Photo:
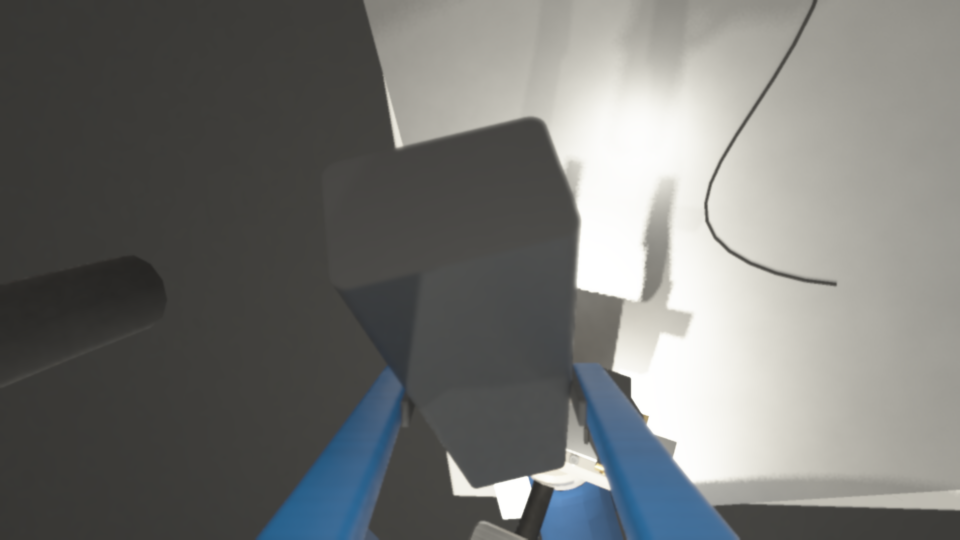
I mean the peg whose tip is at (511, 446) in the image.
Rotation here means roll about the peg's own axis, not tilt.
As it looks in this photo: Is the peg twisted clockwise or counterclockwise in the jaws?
counterclockwise
